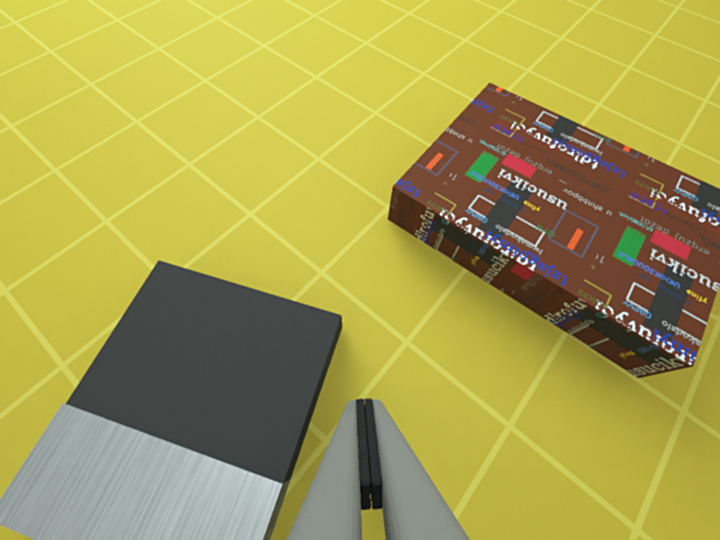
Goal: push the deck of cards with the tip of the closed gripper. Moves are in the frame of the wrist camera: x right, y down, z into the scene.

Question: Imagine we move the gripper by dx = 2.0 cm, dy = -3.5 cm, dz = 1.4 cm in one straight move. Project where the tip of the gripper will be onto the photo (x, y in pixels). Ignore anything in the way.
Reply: (424, 283)

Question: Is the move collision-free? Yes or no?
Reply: Yes
